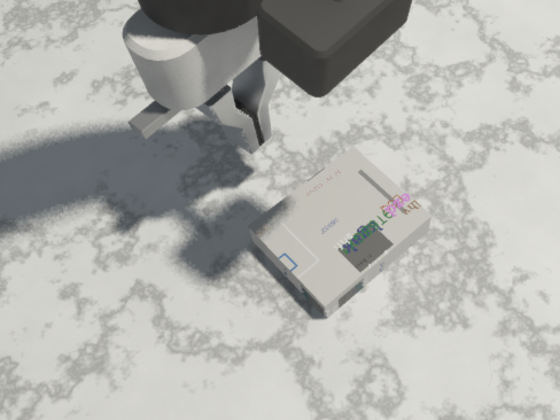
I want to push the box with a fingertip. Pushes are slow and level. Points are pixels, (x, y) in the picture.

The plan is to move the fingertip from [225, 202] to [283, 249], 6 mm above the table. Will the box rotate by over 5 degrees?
Yes

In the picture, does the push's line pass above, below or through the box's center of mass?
Below it

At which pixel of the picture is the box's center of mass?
[340, 228]

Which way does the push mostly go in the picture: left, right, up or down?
right
